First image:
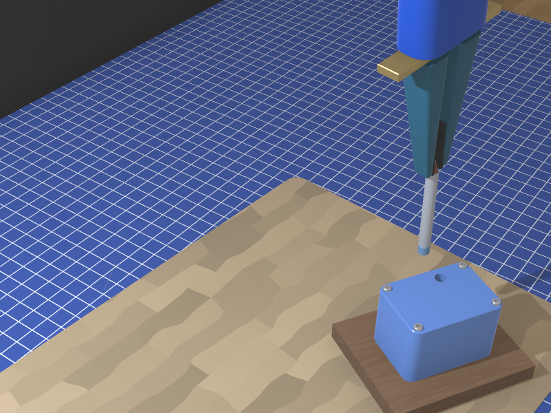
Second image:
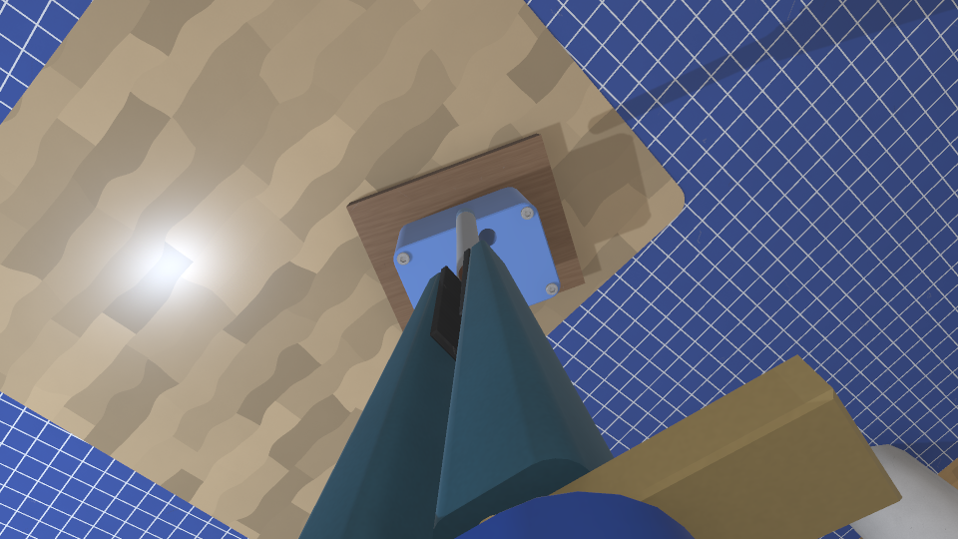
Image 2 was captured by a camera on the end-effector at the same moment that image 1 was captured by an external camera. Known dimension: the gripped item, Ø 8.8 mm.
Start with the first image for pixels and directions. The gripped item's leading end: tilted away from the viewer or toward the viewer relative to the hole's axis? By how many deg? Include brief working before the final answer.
If it were straight, the gripped item would be seen about 51° from end-on
It's seen about 48° from end-on
Its rear end leans 51 - 48 = 3° toward the viewer, so its leading end points away from the viewer
Final answer: Away, 3°

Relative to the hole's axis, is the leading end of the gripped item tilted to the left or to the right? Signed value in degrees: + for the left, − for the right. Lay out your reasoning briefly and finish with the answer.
Leading end at (423, 252)
50 mm back along its center line: (429, 199)
If it were straight, that would be at (432, 198)
The difference has a component of 2.6 px to the left
At about 1.44 px/mm, that's 2.6 / 1.44 = 1.8 mm
Its rear end leans asin(1.8 / 50) = 2° that way, so its leading end points to the right
Final answer: -2

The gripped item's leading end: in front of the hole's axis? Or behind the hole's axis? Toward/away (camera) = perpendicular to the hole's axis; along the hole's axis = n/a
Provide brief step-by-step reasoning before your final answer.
The first image: leading end at (423, 252), hole at (440, 277)
The second image: leading end at (465, 216), hole at (487, 237)
Let g be the gap along the axis, d the offset away from the first image's camera, and s the offset to the right in the first image
s ≈ -15.6 mm
In the first image it looks 16.1 mm out along the axis: 0.76 g + 0.65 d + 0.01 s = 16.1
In the second image it looks -12.8 mm out along the axis: 0.28 g - 0.71 d + 0.64 s = -12.8
Solving: g = 13.5 mm, d = 9.3 mm
Final answer: Behind
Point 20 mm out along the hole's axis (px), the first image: (444, 257)
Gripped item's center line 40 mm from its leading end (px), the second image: (467, 241)
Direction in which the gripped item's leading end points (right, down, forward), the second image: [-0.05, -0.34, 0.94]
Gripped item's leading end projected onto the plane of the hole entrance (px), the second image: (463, 210)
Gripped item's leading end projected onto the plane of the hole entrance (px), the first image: (421, 266)
